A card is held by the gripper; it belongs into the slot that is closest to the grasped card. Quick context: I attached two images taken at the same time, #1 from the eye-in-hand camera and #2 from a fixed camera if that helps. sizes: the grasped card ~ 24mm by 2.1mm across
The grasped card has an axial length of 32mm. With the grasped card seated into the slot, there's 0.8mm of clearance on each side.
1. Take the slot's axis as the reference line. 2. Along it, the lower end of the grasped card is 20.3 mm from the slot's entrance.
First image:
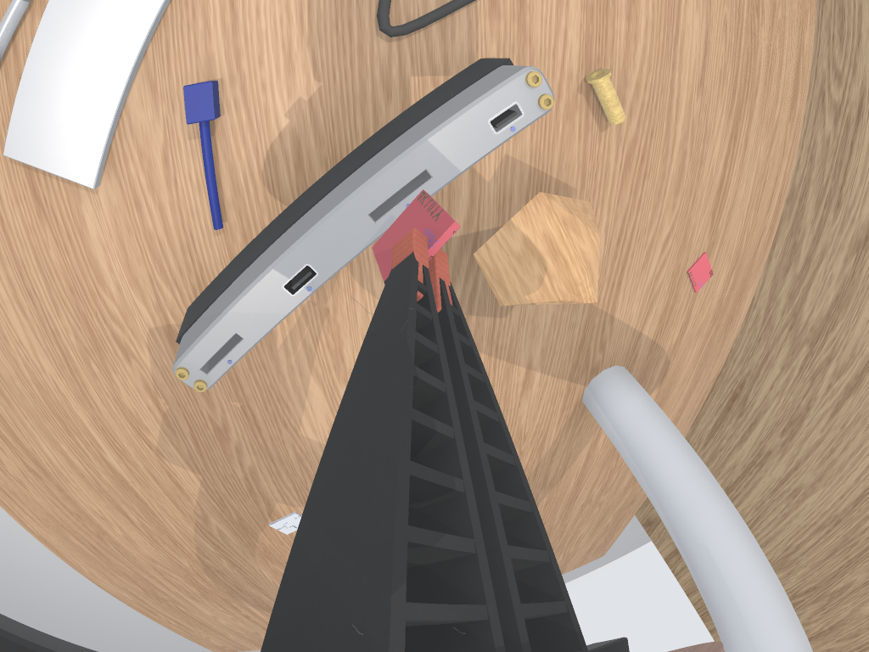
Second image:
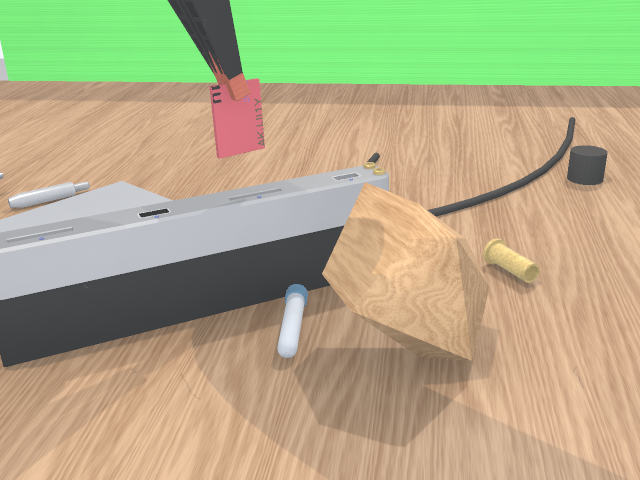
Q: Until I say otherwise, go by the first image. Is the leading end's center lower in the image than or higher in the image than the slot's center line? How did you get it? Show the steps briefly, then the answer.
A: Leading end at (399, 220), slot at (400, 196)
Gap along the axis ≈ 20.3 mm
Pushed straight in, it lands at (386, 201)
Its miss has a component of 3.4 px down in the image
Scale that way ≈ 2.68 px/mm
Offset = 3.4 / 2.68 = 1.3 mm
Final answer: lower
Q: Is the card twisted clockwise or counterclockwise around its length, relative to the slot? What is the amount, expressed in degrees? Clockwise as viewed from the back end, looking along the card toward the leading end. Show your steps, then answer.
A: Across its leading end, its midline runs from (374, 249) to (425, 191)
Matched to the slot, that would run from (369, 244) to (430, 196)
So it's rolled about 11° counterclockwise
Final answer: 11° counterclockwise
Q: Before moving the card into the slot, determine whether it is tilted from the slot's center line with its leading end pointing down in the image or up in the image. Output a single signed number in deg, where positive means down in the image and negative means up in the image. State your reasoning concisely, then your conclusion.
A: Leading end at (399, 220)
10 mm back along its center line: (405, 230)
If it were straight, that would be at (407, 232)
The difference has a component of 1.3 px up in the image
At about 3.21 px/mm, that's 1.3 / 3.21 = 0.4 mm
Its back end leans asin(0.4 / 10) = 2° that way, so its leading end points down in the image
Final answer: 2
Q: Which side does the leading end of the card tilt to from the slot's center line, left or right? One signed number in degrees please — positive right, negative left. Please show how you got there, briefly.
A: Leading end at (399, 220)
10 mm back along its center line: (405, 230)
If it were straight, that would be at (407, 232)
The difference has a component of 1.1 px left
At about 3.43 px/mm, that's 1.1 / 3.43 = 0.3 mm
Its back end leans asin(0.3 / 10) = 2° that way, so its leading end points right
Final answer: 2
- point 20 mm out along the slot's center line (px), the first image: (414, 214)
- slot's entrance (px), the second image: (255, 193)
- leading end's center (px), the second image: (241, 153)
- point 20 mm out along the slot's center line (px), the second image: (252, 153)
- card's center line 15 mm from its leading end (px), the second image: (238, 120)
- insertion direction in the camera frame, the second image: [0.02, 0.91, 0.42]
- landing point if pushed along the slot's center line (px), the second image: (244, 194)
